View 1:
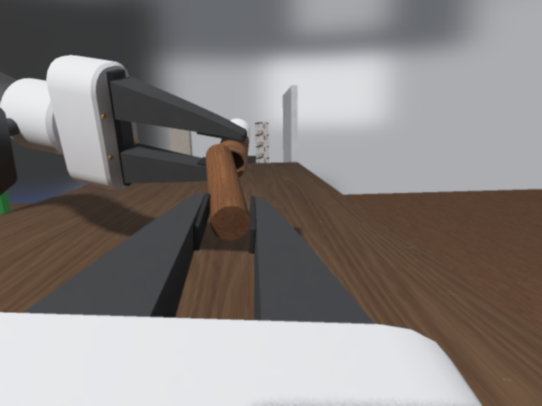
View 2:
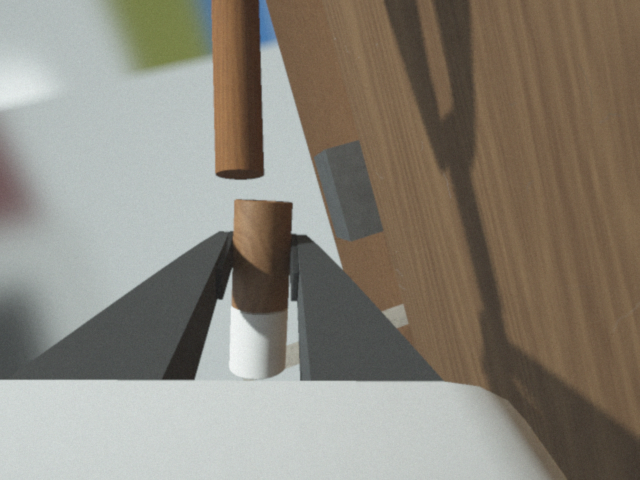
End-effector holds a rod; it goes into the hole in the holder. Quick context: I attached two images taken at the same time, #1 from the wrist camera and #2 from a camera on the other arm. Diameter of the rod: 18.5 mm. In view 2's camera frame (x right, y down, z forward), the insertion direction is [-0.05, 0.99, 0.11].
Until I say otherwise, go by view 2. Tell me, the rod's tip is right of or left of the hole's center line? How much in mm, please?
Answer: 9.6 mm left

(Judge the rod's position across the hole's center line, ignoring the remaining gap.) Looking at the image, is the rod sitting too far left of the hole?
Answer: Yes

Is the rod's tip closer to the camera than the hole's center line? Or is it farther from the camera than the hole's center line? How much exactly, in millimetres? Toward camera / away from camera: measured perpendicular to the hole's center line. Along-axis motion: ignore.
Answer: 6.8 mm closer

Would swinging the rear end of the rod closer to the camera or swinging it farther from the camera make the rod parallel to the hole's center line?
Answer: Closer
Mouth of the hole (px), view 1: (230,163)
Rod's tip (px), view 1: (219,156)
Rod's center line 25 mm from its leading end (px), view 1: (221,170)
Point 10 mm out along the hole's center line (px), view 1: (229,169)
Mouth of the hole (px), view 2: (263,200)
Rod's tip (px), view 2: (240,174)
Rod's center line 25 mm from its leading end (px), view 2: (238,111)
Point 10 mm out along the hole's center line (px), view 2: (264,175)
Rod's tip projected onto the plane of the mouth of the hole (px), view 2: (239,199)
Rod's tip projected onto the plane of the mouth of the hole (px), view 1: (220,151)

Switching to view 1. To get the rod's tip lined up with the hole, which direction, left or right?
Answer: Right
